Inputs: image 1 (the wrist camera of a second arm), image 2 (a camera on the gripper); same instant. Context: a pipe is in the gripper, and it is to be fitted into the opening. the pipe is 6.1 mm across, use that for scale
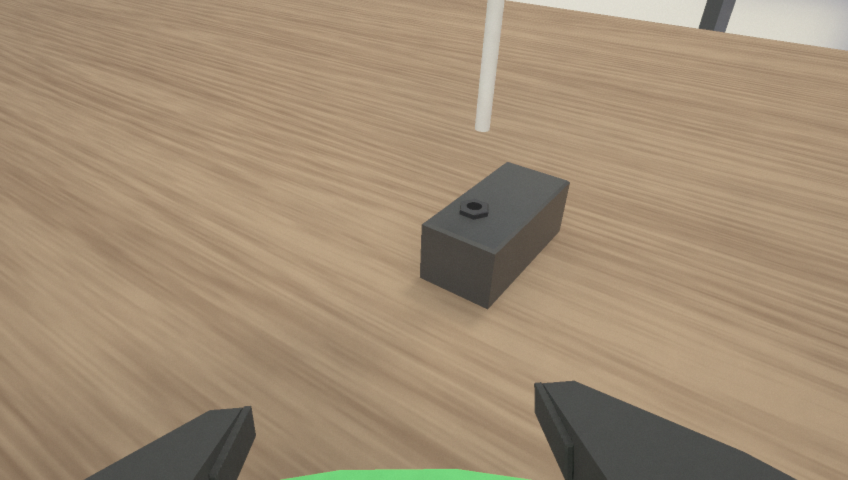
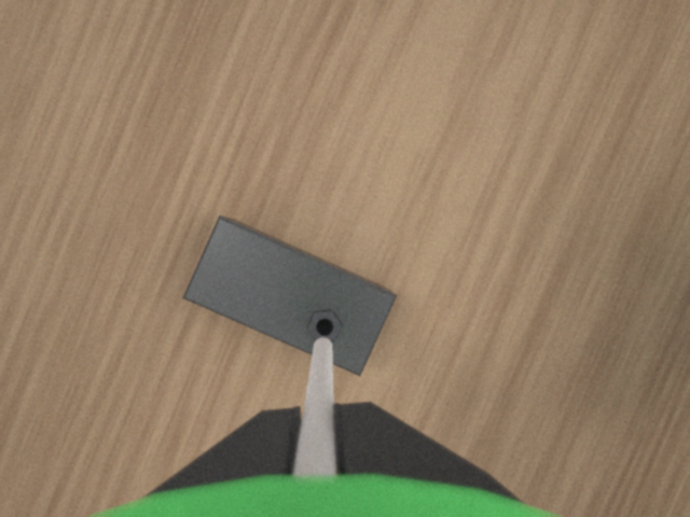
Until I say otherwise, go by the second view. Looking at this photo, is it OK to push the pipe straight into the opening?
Yes. It's lined up and straight, so slide it straight in.
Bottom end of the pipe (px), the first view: (482, 128)
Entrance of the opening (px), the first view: (474, 206)
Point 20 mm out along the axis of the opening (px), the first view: (478, 166)
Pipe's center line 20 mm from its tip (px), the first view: (487, 80)
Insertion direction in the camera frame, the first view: [-0.03, 0.82, 0.56]
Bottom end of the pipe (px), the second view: (322, 347)
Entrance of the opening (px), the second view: (324, 327)
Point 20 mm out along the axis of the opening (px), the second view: (324, 336)
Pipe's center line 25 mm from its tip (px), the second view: (321, 365)
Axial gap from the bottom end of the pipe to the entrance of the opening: 36.9 mm
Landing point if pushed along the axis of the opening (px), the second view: (323, 327)
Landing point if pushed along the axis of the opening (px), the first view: (474, 205)
